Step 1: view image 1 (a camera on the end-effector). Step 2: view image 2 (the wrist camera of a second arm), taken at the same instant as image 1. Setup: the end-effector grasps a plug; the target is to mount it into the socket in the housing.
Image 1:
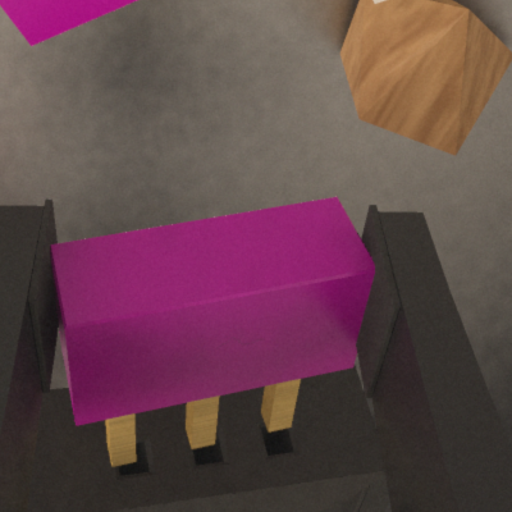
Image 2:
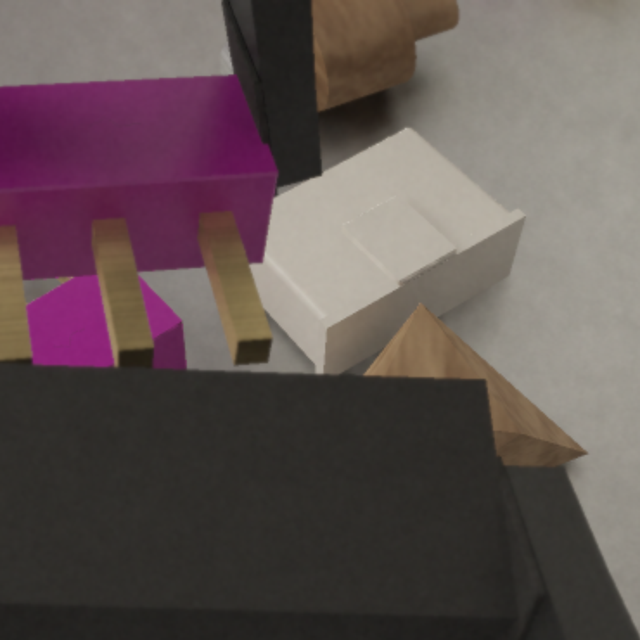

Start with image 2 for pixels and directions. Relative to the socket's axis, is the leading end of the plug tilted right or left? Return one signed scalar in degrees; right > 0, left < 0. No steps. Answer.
10

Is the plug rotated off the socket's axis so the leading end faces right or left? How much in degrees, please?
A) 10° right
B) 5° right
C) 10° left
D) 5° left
A

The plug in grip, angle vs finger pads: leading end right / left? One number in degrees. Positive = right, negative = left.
0

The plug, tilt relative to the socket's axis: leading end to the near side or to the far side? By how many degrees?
near side, 13°

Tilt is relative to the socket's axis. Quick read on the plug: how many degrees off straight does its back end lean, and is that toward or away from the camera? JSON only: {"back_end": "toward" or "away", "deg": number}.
{"back_end": "away", "deg": 13}

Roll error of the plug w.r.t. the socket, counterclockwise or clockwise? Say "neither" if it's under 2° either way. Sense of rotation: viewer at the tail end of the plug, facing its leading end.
neither

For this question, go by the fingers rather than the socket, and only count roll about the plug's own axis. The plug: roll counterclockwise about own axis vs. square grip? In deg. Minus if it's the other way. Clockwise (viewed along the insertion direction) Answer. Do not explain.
15

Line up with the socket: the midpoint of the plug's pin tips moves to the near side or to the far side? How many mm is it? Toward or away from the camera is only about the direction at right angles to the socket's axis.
0 mm
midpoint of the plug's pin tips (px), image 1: [200, 436]
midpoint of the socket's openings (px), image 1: [207, 447]
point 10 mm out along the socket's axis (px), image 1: [225, 424]
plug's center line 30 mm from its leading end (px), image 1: [208, 309]
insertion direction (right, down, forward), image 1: [-0.23, 0.57, 0.79]
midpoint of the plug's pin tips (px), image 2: [135, 361]
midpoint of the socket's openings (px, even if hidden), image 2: [160, 406]
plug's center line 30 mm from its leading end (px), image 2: [96, 177]
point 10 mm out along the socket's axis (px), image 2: [161, 319]
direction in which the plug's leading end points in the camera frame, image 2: [0.15, 0.76, -0.64]
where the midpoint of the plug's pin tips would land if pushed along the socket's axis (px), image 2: [134, 407]
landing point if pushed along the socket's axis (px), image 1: [191, 447]

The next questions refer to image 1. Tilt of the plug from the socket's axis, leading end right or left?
right
